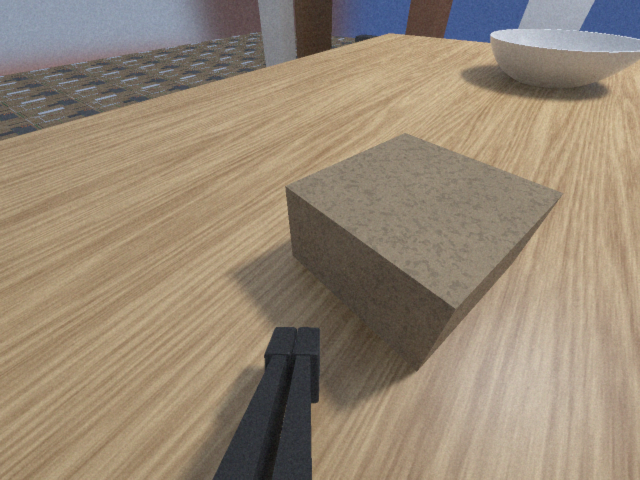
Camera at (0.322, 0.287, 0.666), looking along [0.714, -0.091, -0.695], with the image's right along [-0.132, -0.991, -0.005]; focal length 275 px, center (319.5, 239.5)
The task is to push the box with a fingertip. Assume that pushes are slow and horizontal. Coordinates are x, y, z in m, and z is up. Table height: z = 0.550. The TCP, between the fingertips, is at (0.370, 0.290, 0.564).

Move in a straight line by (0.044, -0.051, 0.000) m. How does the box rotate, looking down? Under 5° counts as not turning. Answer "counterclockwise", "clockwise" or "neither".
neither

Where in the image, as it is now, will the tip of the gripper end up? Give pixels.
(390, 251)
